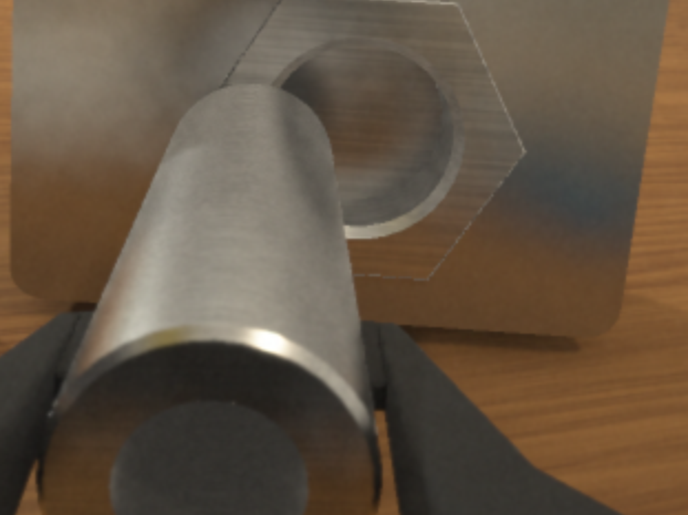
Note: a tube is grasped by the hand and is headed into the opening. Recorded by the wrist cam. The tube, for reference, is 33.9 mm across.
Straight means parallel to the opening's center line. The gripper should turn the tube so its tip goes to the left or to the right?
So the tip goes to the right.
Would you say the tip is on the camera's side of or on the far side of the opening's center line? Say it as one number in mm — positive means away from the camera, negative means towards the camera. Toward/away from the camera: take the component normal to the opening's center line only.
+5.5
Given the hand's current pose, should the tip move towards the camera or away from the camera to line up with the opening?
Towards
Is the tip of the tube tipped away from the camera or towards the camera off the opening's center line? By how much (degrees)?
Towards, 1°
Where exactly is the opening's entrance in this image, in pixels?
(359, 140)
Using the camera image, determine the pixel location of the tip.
(250, 163)
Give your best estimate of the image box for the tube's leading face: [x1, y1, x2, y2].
[168, 84, 332, 239]
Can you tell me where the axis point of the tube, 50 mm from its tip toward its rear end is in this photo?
(236, 275)
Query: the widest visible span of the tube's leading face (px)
164 px
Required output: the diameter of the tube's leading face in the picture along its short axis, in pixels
155 px
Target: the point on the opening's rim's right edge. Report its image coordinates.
(454, 143)
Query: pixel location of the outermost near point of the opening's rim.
(364, 46)
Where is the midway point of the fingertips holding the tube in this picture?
(229, 328)
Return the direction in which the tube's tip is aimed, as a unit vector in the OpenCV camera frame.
[-0.03, -0.20, 0.98]
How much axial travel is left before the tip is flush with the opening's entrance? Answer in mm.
0.8 mm
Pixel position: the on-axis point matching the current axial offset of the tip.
(360, 141)
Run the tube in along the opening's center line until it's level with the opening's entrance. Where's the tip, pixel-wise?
(250, 162)
